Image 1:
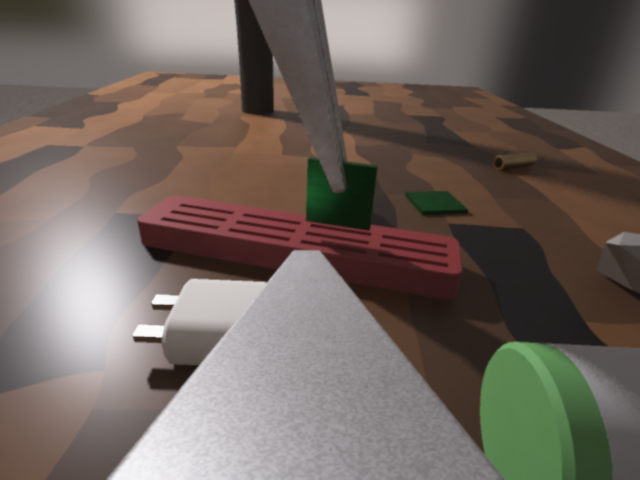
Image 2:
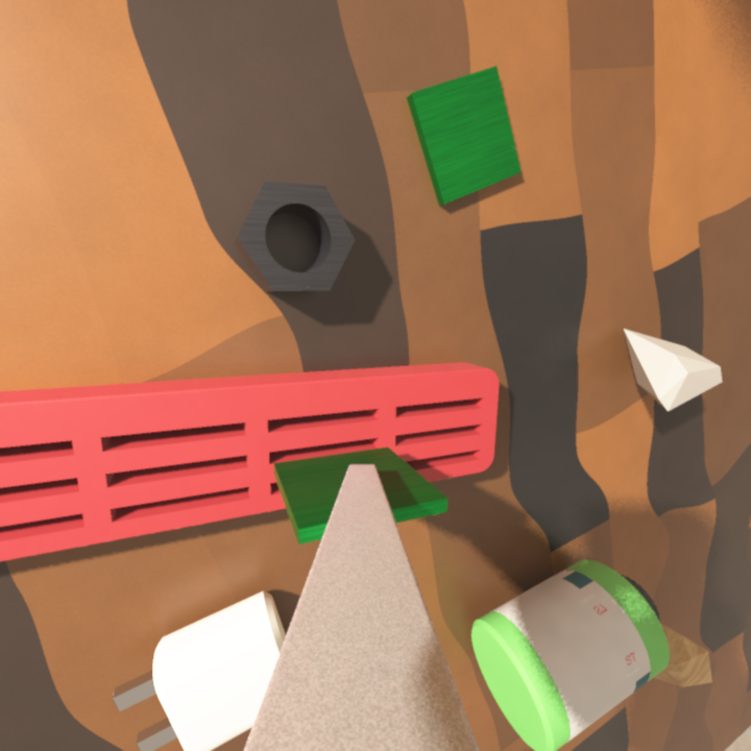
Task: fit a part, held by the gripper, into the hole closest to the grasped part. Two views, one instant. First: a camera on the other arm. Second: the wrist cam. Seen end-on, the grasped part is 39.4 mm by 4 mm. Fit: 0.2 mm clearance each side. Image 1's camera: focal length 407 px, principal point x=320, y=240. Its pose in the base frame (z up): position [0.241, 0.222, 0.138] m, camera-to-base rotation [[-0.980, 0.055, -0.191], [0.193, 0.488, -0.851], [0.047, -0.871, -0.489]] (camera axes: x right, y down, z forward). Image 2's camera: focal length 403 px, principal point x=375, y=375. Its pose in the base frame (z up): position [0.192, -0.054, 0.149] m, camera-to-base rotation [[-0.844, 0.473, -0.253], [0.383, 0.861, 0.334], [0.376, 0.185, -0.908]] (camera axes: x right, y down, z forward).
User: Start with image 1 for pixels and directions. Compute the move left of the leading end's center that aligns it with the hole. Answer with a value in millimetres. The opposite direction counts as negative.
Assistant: 0.0

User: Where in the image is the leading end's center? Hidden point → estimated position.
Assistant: x=337, y=224

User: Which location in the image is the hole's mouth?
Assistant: x=336, y=237

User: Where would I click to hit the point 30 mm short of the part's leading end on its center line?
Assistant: x=341, y=178

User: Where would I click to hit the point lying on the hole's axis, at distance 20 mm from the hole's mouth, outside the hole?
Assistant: x=339, y=208

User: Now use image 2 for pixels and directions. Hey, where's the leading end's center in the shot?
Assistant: x=333, y=459

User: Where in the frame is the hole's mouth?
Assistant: x=326, y=450

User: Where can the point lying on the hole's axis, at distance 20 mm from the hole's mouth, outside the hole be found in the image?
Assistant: x=343, y=473

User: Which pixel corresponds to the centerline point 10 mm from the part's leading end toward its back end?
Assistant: x=342, y=471

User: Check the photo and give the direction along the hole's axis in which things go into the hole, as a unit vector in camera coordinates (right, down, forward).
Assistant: [-0.38, -0.19, 0.91]

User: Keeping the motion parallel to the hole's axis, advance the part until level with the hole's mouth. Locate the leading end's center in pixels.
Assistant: x=326, y=450

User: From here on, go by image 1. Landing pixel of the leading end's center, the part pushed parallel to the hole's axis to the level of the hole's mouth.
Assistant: x=336, y=237

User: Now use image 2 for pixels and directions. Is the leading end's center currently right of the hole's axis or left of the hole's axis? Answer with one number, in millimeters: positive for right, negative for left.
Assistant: 0.0
